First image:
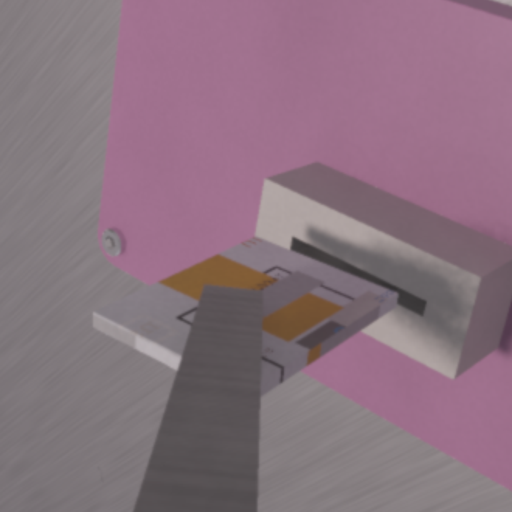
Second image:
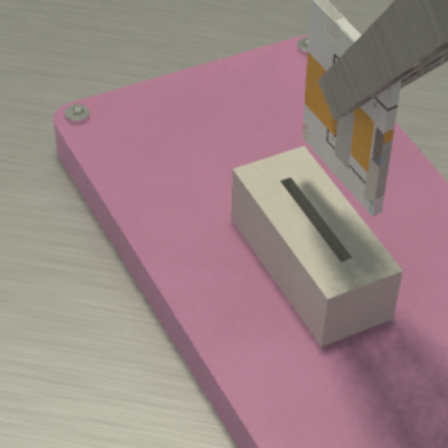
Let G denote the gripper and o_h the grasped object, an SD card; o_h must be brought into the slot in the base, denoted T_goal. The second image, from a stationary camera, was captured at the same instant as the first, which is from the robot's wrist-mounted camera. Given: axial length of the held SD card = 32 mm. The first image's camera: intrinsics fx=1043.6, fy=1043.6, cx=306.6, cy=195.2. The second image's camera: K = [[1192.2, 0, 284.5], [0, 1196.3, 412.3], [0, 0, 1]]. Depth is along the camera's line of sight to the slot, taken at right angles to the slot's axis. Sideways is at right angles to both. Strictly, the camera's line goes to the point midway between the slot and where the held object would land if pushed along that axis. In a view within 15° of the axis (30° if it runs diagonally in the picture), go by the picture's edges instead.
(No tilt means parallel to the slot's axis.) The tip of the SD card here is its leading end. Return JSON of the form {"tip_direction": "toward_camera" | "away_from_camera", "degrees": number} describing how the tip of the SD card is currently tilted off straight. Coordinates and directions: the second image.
{"tip_direction": "away_from_camera", "degrees": 3}
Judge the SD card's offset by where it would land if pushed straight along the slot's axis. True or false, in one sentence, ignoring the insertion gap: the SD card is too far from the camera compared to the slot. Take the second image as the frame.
True, it is too far from the camera.
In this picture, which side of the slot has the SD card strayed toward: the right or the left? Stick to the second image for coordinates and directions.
It has strayed toward the right.
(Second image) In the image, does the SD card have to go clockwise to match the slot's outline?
Yes.
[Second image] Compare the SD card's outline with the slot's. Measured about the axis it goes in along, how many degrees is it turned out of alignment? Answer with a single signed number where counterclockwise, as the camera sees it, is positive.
+4 degrees
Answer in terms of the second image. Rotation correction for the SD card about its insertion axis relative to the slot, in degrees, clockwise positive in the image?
+4
